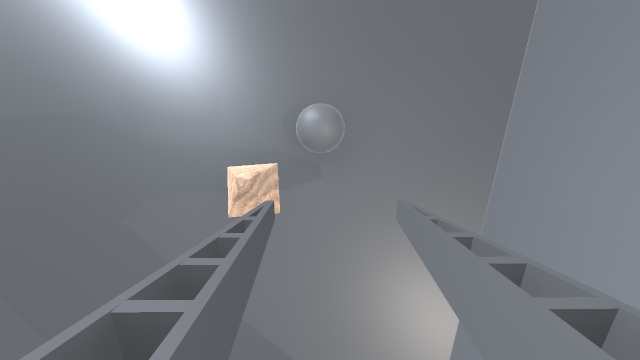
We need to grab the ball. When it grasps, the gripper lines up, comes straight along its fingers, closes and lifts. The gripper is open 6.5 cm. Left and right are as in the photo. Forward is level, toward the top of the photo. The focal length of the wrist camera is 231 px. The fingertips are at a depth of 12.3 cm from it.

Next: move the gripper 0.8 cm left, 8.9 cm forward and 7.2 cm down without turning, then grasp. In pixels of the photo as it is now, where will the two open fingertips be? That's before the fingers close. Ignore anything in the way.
[282, 112] and [355, 112]

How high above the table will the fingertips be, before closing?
0.6 cm

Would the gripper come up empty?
No
